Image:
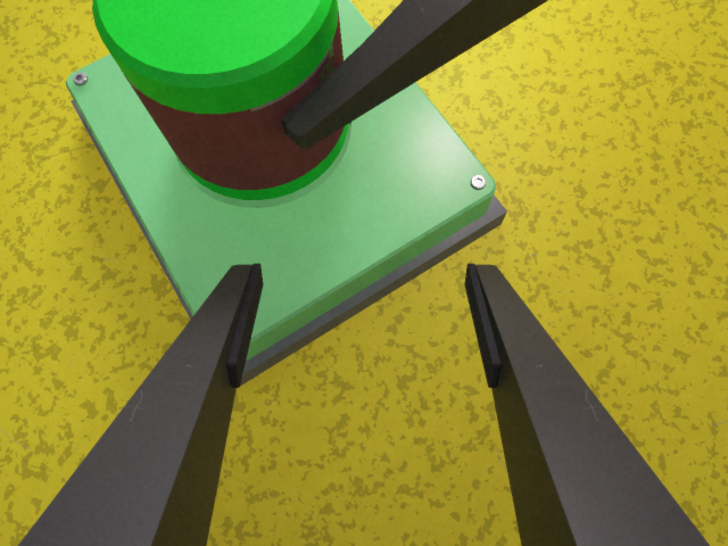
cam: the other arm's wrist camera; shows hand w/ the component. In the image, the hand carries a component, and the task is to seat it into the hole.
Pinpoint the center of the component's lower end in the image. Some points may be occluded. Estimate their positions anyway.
[262, 124]
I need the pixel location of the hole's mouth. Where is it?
[261, 126]
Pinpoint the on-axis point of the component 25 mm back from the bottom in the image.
[244, 73]
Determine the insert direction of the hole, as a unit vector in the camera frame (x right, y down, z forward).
[0.03, 0.33, 0.94]
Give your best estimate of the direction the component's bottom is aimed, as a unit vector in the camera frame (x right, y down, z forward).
[0.04, 0.33, 0.94]
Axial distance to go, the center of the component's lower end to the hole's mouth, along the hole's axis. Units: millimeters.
2.6 mm
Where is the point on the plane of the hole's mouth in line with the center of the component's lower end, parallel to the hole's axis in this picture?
[263, 128]
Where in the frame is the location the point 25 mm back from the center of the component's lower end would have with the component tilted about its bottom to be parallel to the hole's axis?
[244, 73]
